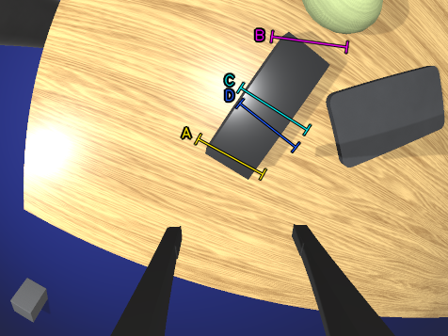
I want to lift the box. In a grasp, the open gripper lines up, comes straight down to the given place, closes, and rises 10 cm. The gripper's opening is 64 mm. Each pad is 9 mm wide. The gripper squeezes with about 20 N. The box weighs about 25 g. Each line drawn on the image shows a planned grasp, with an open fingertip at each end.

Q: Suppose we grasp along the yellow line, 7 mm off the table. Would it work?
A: Yes
